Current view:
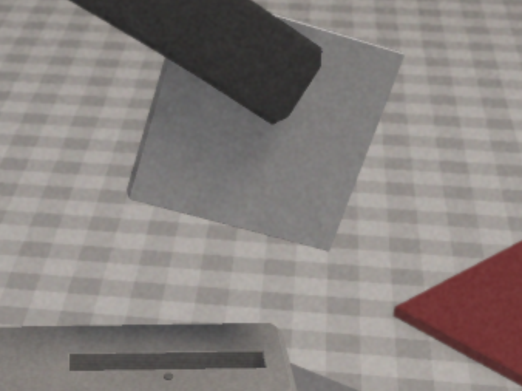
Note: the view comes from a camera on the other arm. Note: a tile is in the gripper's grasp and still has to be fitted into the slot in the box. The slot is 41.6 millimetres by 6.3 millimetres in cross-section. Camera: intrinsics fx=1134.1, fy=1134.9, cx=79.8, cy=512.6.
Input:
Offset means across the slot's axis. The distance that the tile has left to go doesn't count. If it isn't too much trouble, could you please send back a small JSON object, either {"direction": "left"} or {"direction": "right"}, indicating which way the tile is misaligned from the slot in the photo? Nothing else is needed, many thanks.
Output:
{"direction": "right"}
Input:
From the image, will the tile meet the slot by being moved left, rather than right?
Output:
Yes
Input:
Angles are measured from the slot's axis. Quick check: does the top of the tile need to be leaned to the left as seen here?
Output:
Yes.
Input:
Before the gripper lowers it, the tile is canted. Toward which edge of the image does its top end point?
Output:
Right
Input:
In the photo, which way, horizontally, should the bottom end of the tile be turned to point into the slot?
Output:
Right
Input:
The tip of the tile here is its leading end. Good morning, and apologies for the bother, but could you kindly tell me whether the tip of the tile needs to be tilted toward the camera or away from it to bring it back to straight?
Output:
Away
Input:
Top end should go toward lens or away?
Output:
toward
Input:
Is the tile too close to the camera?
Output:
No.
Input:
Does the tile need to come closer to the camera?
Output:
Yes.
